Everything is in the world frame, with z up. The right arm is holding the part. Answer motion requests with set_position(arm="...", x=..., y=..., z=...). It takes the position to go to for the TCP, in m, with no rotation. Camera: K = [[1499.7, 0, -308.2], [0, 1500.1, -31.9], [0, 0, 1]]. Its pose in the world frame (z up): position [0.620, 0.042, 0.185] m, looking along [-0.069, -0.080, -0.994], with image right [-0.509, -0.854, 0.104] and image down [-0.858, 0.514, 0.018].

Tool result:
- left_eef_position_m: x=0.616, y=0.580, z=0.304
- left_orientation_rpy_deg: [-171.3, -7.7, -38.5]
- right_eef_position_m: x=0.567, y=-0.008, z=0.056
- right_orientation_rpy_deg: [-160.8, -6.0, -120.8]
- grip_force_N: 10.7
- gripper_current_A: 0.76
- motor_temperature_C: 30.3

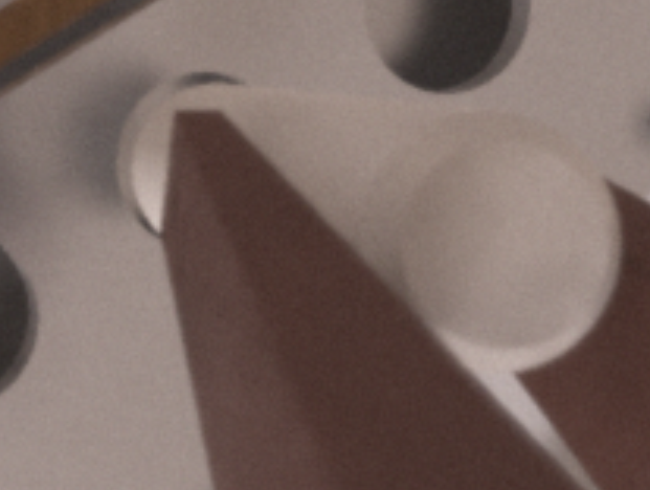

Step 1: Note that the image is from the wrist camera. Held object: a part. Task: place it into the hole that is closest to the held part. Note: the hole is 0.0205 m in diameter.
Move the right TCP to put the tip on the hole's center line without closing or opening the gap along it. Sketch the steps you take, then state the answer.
Now at x=0.567, y=-0.008, z=0.056
Move by x=-0.002, y=-0.003, z=0.000
x: 0.567 - 0.002 = 0.565
y: -0.008 - 0.003 = -0.011
z: 0.056 + 0.000 = 0.056
Final answer: set_position(arm="right", x=0.565, y=-0.011, z=0.056)
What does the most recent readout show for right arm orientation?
[-160.8, -6.0, -120.8]
